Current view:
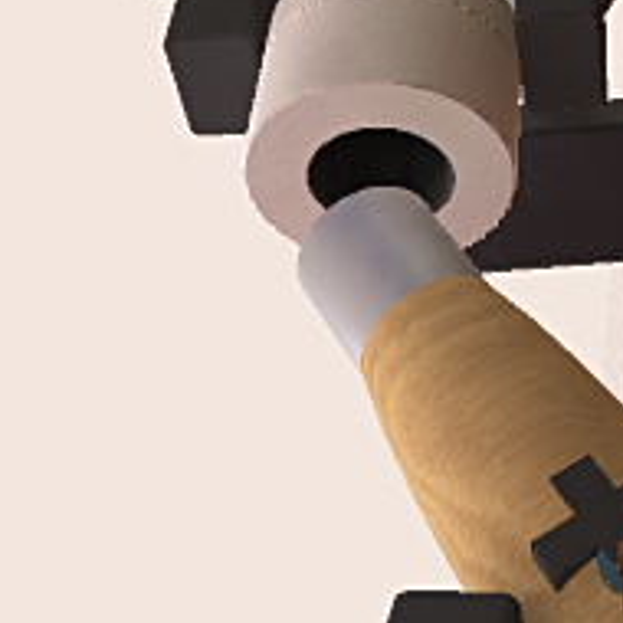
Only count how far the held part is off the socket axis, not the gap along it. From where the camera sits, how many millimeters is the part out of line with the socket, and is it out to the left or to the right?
1.2 mm, to the left
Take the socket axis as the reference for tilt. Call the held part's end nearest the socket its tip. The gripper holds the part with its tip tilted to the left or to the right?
The tip is tilted to the left.
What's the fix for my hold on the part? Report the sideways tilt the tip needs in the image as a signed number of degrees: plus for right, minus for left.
30°
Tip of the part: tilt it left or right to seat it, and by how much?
Right by 30°
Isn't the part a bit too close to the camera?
Yes
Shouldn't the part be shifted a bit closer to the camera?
No
